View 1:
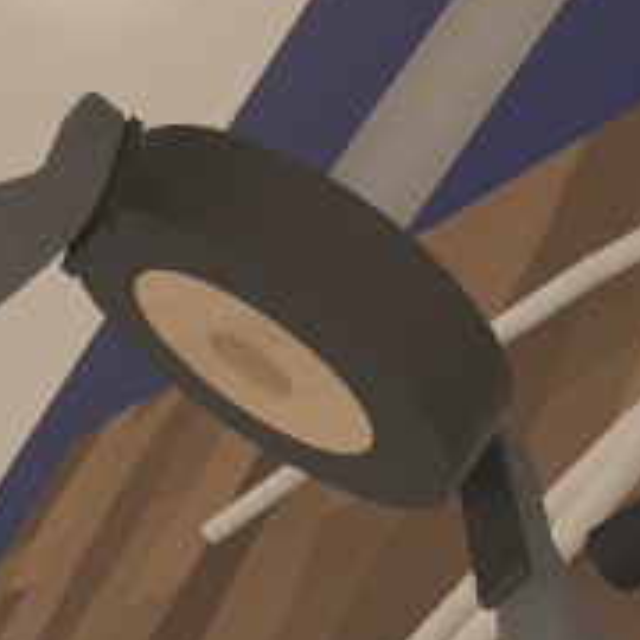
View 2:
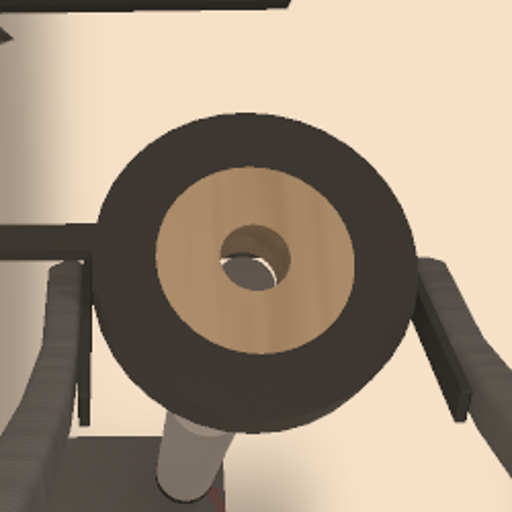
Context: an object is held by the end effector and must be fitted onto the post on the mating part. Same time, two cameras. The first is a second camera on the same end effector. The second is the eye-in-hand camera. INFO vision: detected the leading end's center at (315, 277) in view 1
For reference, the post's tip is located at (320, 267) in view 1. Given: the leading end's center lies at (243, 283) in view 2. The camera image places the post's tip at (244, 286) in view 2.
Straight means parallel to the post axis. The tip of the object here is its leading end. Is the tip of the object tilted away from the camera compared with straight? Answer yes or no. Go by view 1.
yes

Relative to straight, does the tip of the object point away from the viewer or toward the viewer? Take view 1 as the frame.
away

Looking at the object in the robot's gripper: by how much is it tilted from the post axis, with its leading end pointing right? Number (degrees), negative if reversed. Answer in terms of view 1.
1.6

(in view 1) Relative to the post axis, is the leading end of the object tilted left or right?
Right

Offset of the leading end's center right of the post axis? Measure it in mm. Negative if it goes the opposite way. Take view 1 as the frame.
0

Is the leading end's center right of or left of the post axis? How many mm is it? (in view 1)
0 mm
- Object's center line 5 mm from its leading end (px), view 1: (283, 320)
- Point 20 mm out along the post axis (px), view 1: (193, 449)
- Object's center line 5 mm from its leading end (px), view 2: (249, 270)
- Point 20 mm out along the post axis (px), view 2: (263, 226)
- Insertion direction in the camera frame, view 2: [0.02, 0.38, 0.93]
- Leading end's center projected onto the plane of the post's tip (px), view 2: (242, 285)
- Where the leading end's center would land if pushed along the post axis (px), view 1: (321, 269)
